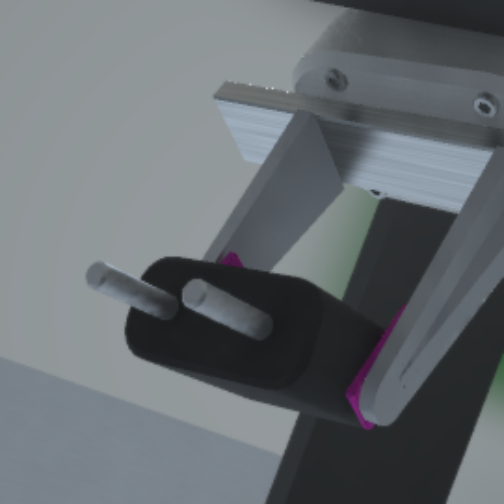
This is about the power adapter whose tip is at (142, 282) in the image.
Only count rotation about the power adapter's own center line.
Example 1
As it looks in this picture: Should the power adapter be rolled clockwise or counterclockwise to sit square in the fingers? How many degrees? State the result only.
clockwise, 6°
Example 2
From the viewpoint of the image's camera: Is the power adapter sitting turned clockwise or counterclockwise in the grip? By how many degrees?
counterclockwise, 6°
